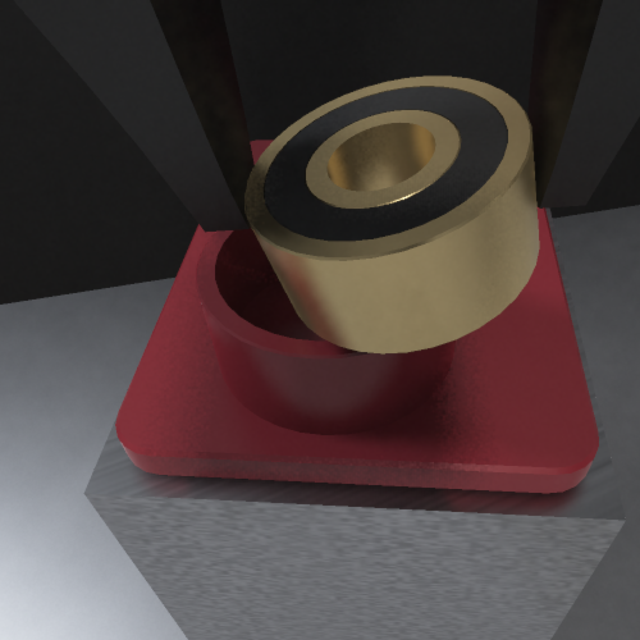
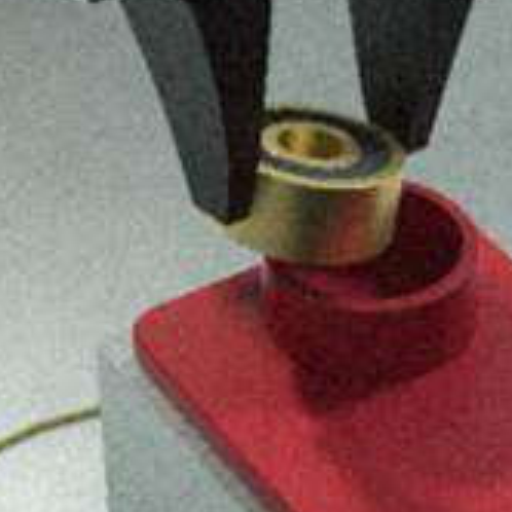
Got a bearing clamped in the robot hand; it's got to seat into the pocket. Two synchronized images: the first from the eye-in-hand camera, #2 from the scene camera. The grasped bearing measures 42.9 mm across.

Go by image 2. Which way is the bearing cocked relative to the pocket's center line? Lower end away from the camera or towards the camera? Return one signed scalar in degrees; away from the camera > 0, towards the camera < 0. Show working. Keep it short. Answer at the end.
If it were straight, the bearing would be seen about 52° from end-on
It's seen about 63° from end-on
Its tail end leans 63 - 52 = 11° away from the camera, so its lower end points towards the camera
Answer: -11
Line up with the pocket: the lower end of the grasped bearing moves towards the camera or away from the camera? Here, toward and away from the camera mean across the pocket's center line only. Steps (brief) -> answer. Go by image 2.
Image 2: lower end at [299, 219], pocket at [370, 241]
Image 1: lower end at [408, 253], pocket at [330, 257]
Let g be the gap along the axis, d the offset away from image 2's camera, and s the offset to the right in image 2
s ≈ -16.3 mm
In image 2 it looks 4.9 mm out along the axis: 0.78 g + 0.62 d + 0.01 s = 4.9
In image 1 it looks -0.1 mm out along the axis: 0.78 g - 0.47 d + 0.41 s = -0.1
Solving: g = 7.6 mm, d = -1.4 mm
Answer: Away
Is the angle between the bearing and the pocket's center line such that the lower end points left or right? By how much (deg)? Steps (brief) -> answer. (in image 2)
Lower end at [299, 219]
10 mm back along its center line: [305, 180]
If it were straight, that would be at [298, 184]
The difference has a component of 7.2 px right
At about 4.39 px/mm, that's 7.2 / 4.39 = 1.6 mm
Its tail end leans asin(1.6 / 10) = 9° that way, so its lower end points left
Answer: Left, 9°
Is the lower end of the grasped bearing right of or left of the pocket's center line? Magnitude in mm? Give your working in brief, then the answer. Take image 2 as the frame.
Lower end at [299, 219], pocket at [370, 241]
Gap along the axis ≈ 7.6 mm
Pushed straight in, it lands at [299, 245]
Its miss has a component of 70.7 px left
Scale that way ≈ 4.33 px/mm
Offset = 70.7 / 4.33 = 16.3 mm
Answer: Left, 16.3 mm
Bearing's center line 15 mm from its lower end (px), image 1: [387, 180]
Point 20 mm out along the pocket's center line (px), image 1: [323, 161]
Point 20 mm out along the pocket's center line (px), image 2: [369, 171]
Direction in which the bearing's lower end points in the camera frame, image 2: [-0.11, 0.92, 0.38]
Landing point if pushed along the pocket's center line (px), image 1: [407, 286]
